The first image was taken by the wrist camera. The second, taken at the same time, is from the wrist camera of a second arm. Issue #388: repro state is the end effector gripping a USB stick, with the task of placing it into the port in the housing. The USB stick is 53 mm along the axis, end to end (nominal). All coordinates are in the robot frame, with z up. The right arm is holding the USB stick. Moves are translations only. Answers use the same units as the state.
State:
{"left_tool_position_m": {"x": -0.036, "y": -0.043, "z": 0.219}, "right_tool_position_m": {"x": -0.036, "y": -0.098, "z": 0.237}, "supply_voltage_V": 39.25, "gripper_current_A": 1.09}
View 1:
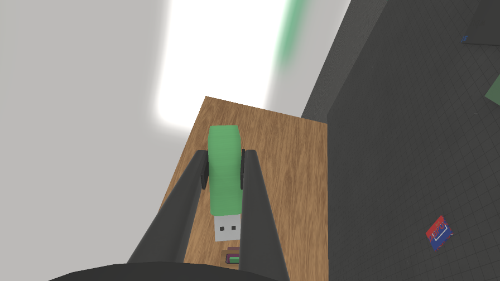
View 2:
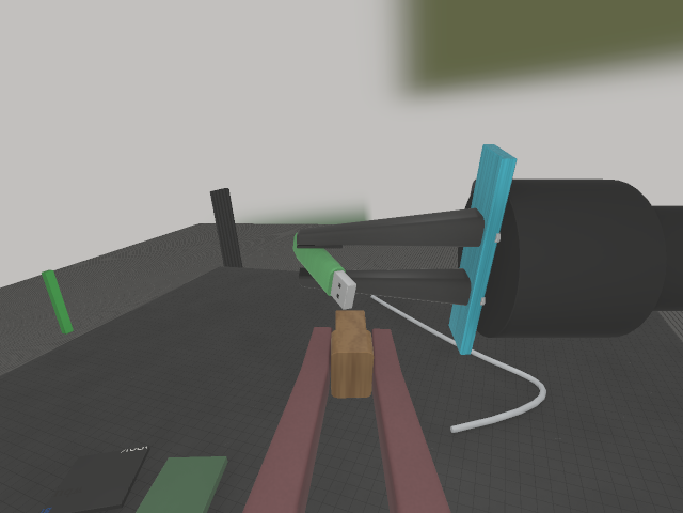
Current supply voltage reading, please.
39.25 V
